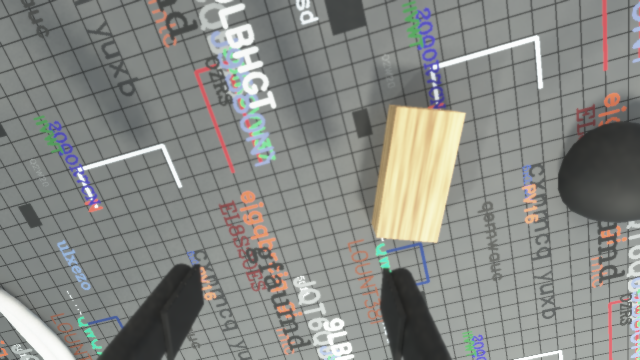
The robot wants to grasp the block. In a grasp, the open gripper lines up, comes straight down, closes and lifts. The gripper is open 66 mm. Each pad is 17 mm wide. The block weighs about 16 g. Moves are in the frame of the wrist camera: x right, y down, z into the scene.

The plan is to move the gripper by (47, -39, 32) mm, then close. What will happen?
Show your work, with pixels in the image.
Open fingertips: (326, 178) and (466, 181)
Their height above the table: 6 mm
Way in: clear.
The fingers overlap it by 10 mm from their tips.
Width at the pads: 28 mm
Once gripped, the pads press on it head-on.
Weight: about 16 g
Center of mass: (413, 174), 4 mm horizontally from the middle of where it's gripped
The pads can hold that.
Answer: It's held firmly, and lifts cleanly.

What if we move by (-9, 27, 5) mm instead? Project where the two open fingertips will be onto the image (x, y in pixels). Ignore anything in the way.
(183, 351) and (355, 354)
